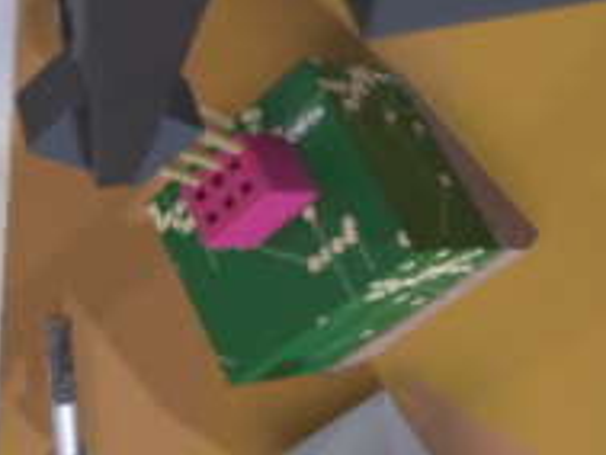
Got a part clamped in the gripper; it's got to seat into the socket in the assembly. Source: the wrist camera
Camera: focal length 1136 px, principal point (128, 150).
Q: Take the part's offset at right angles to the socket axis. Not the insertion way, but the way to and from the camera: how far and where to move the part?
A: 6.4 mm farther from the camera
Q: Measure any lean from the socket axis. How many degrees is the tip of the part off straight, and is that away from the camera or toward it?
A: 2°, toward the camera
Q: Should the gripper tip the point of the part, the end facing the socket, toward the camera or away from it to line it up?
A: Away from it
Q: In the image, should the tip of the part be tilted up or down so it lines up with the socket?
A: up
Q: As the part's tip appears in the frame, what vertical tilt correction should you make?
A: Tip tilted up
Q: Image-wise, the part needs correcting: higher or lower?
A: Lower
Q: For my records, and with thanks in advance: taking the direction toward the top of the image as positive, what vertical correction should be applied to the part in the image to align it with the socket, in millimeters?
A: -4.7 mm
